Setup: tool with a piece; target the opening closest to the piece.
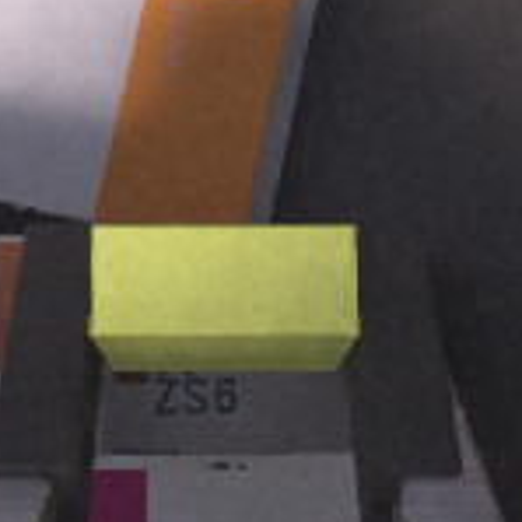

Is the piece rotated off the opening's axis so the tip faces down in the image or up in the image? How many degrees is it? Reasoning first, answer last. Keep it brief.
Tip at [224, 326]
30 mm back along its center line: [224, 290]
If it were straight, that would be at [211, 294]
The difference has a component of 3.5 px up in the image
At about 10.4 px/mm, that's 3.5 / 10.4 = 0.3 mm
Its back end leans asin(0.3 / 30) = 1° that way, so its tip points down in the image
Answer: down, 1°
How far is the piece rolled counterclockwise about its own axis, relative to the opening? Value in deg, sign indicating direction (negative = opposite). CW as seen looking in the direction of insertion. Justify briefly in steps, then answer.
Across its tip, its midline runs from [116, 326] to [332, 326]
Matched to the opening, that would run from [116, 327] to [332, 326]
So it's rolled about 0°
Answer: 0
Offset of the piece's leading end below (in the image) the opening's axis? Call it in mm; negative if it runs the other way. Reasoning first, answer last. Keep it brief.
Tip at [224, 326], opening at [225, 386]
Gap along the axis ≈ 8.9 mm
Pushed straight in, it lands at [227, 334]
Its miss has a component of 52.1 px up in the image
Scale that way ≈ 8.65 px/mm
Offset = 52.1 / 8.65 = 6.0 mm
Answer: -6.0
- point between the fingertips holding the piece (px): [224, 273]
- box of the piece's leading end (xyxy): [115, 282, 333, 372]
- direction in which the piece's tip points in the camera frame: [0.00, 0.34, 0.94]
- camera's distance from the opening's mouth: 20.5 cm
